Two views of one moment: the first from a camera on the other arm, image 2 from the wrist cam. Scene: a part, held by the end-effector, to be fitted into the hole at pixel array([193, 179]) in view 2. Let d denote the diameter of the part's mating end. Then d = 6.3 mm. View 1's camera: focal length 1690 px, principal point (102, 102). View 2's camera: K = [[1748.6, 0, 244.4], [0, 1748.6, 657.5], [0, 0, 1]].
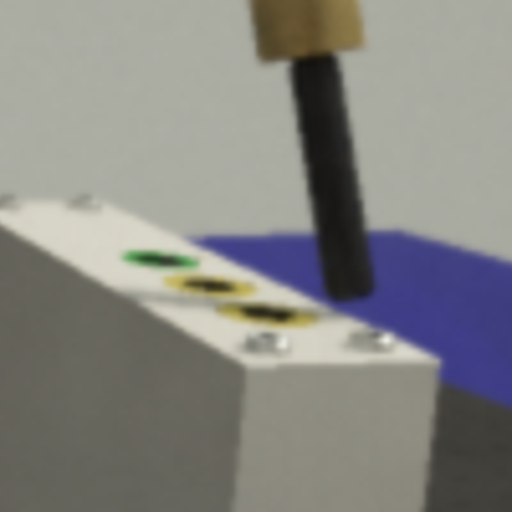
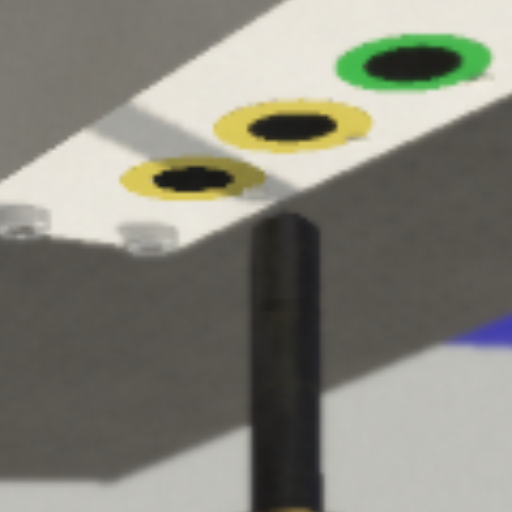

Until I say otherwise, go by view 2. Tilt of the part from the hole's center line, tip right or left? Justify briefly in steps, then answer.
Tip at (284, 225)
20 mm back along its center line: (285, 430)
If it were straight, that would be at (291, 448)
The difference has a component of 6.9 px left
At about 11.43 px/mm, that's 6.9 / 11.43 = 0.6 mm
Its back end leans asin(0.6 / 20) = 2° that way, so its tip points right
Answer: Right
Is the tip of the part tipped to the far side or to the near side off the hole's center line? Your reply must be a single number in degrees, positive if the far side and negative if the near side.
+16
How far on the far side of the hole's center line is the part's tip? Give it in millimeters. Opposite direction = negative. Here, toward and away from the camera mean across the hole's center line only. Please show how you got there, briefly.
View 2: tip at (284, 225), hole at (193, 179)
View 1: tip at (351, 299), hole at (267, 314)
Let g be the gap along the axis, d the offset away from view 2's camera, and s the offset to the right in view 2
s ≈ 7.8 mm
In view 2 it looks 4.2 mm out along the axis: 0.96 g + 0.29 d - 0.01 s = 4.2
In view 1 it looks 10.0 mm across the axis (right is positive): 0.89 d + 0.45 s = 10.0
Solving: g = 2.3 mm, d = 7.3 mm
Answer: +7.3
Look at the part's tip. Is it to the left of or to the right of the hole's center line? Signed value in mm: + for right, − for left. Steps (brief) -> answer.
Tip at (284, 225), hole at (193, 179)
Gap along the axis ≈ 2.2 mm
Pushed straight in, it lands at (283, 200)
Its miss has a component of 89.8 px right
Scale that way ≈ 11.45 px/mm
Offset = 89.8 / 11.45 = 7.8 mm
Answer: +7.8
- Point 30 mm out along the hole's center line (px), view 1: (291, 67)
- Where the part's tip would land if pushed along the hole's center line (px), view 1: (349, 316)
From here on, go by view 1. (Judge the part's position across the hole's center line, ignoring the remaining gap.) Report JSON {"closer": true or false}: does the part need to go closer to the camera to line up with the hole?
{"closer": true}
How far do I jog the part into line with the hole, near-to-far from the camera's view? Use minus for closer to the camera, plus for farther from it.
-4.0 mm
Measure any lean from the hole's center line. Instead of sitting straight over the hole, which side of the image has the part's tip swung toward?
Right
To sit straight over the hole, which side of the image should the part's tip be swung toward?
Left
